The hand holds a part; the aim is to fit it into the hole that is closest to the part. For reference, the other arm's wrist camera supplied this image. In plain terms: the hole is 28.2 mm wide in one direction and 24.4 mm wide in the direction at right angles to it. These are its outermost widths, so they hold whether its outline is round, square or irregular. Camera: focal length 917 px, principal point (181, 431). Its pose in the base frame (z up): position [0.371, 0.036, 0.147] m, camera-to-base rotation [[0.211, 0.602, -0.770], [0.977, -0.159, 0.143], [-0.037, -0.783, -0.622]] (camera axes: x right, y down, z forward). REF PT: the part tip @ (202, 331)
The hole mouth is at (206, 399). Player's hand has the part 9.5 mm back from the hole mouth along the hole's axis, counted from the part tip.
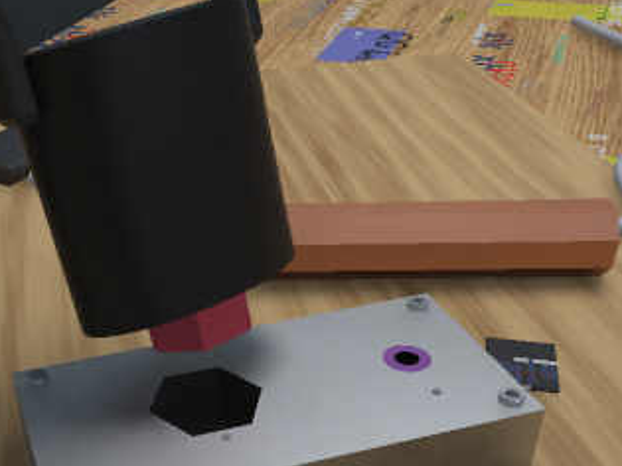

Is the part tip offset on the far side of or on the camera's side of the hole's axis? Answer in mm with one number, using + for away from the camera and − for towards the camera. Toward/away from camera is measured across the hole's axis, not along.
15
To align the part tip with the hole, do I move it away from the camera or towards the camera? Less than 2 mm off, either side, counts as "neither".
towards
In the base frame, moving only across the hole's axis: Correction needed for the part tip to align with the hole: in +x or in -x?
+x
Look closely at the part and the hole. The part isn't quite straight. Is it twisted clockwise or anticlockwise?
anticlockwise
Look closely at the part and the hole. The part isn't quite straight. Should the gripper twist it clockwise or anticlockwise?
clockwise
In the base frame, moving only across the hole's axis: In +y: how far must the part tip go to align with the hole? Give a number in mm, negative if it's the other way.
-3
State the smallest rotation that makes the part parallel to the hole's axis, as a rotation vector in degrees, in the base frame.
[-9, 14, 0]
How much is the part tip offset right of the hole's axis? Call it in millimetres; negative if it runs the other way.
0
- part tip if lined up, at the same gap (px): (205, 366)
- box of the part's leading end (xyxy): [157, 312, 250, 352]
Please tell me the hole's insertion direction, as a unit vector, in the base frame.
[0.00, 0.00, -1.00]
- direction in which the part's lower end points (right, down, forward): [0.24, 0.87, 0.43]
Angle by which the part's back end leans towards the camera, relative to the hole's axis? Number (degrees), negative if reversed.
-12
